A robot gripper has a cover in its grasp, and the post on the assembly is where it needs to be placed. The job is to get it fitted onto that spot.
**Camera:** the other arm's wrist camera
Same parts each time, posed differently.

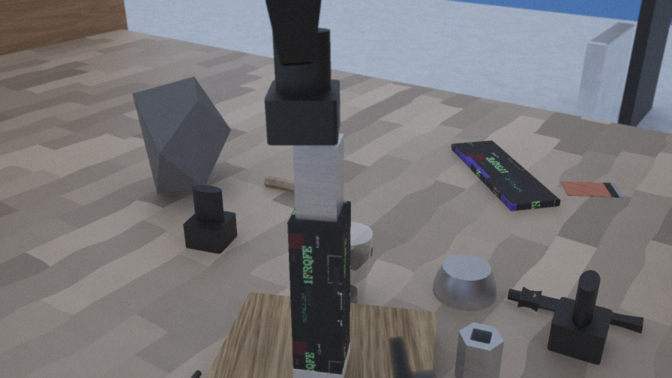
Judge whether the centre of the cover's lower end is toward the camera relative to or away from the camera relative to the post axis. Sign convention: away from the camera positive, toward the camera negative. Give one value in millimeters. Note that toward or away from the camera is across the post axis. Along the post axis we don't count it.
-6.6

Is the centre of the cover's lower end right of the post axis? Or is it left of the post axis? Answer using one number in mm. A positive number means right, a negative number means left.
-5.8

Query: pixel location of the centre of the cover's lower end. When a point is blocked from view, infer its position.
(305, 132)

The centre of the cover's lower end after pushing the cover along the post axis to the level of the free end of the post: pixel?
(305, 146)

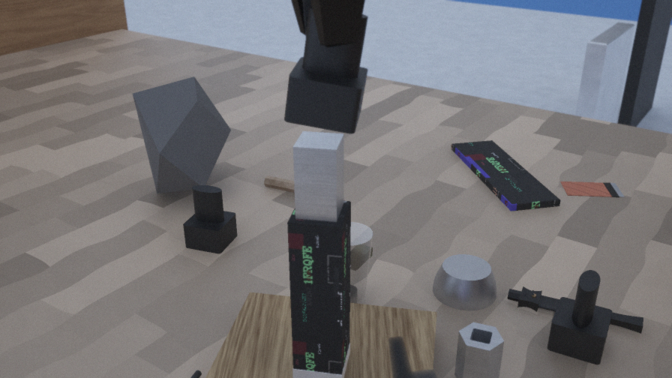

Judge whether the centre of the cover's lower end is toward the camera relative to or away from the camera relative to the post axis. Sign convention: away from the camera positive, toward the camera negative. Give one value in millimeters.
-7.8

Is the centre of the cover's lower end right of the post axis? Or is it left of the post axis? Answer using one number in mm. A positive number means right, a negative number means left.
2.1

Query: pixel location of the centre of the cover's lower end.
(323, 115)

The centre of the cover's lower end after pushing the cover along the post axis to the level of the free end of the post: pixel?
(324, 147)

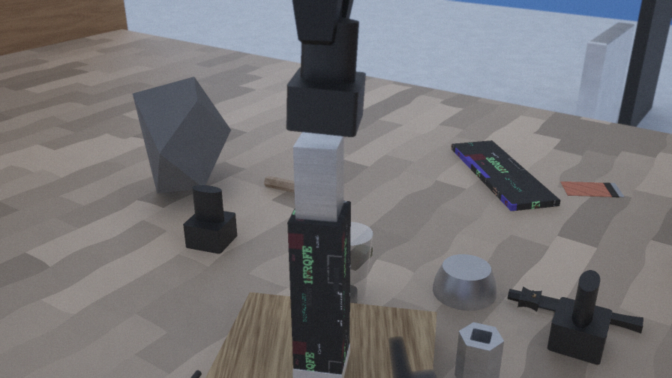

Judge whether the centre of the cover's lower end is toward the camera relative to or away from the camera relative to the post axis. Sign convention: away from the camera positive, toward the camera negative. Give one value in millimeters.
-3.8

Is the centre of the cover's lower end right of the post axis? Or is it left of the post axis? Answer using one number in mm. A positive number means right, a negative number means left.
2.9

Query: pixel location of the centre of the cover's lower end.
(325, 122)

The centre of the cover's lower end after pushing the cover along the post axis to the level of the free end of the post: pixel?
(326, 143)

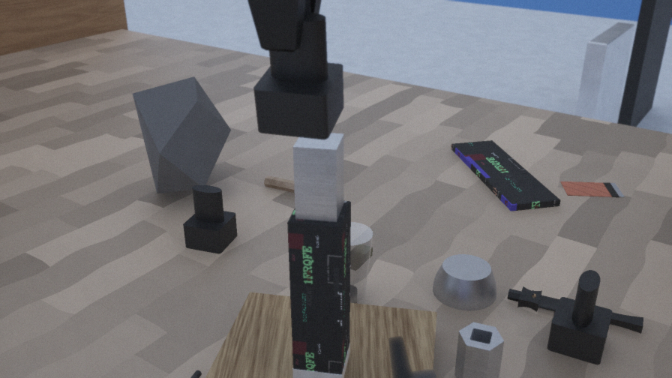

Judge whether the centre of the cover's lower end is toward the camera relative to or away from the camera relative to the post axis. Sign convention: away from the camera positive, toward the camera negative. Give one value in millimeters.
-13.7

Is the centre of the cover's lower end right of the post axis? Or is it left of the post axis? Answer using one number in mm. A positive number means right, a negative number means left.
-6.7

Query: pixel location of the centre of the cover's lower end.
(302, 119)

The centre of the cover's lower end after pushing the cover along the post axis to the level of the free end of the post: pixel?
(303, 152)

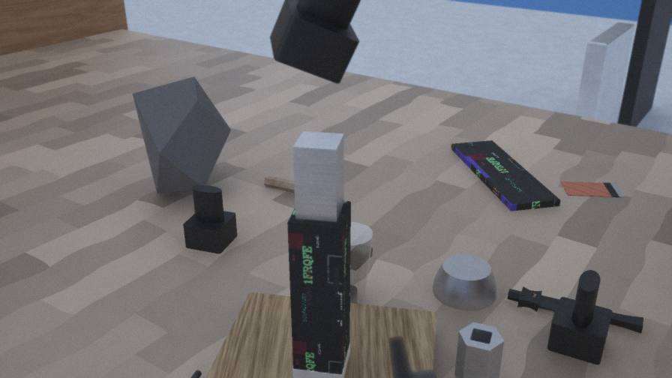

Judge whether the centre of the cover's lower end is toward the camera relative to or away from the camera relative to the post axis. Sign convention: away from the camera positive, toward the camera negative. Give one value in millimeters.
1.1

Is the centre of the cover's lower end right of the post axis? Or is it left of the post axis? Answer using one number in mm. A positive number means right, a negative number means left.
-5.7

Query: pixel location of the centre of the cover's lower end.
(303, 60)

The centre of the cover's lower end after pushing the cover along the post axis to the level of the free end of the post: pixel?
(305, 139)

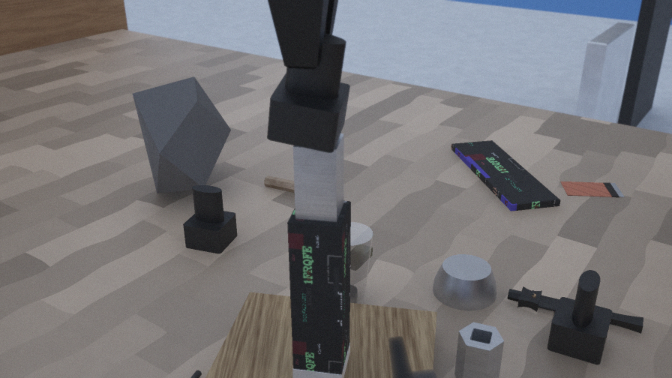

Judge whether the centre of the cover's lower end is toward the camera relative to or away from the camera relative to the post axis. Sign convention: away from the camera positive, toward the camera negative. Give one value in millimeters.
1.1

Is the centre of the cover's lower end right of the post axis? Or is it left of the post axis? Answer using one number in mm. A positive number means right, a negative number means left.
-5.1

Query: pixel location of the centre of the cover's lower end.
(306, 131)

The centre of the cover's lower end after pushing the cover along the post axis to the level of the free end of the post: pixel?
(307, 139)

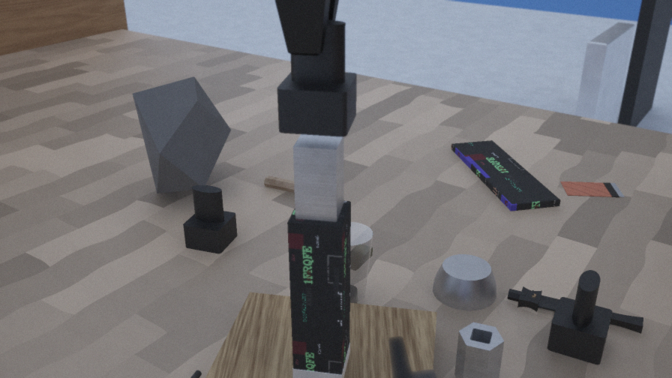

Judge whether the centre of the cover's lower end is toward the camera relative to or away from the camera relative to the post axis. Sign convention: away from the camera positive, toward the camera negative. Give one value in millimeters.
0.0

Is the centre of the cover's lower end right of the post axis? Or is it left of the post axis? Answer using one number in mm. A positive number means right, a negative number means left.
0.0

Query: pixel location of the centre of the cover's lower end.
(318, 123)

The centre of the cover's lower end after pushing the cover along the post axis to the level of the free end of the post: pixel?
(319, 140)

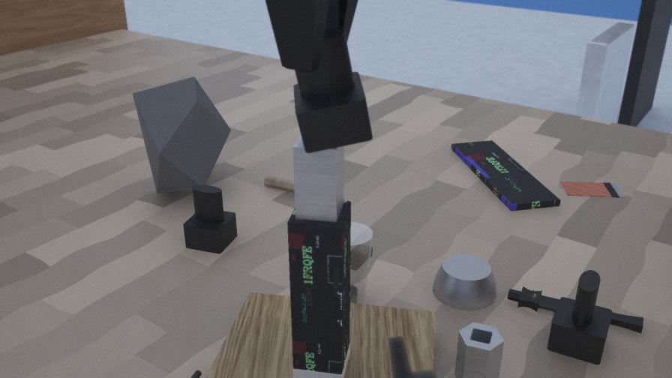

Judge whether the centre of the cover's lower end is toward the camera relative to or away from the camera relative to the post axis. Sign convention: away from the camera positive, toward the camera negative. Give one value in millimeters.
-0.7

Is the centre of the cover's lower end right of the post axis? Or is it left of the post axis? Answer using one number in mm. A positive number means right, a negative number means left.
7.4

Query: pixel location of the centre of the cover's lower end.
(336, 131)

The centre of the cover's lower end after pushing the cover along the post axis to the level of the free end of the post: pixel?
(336, 140)
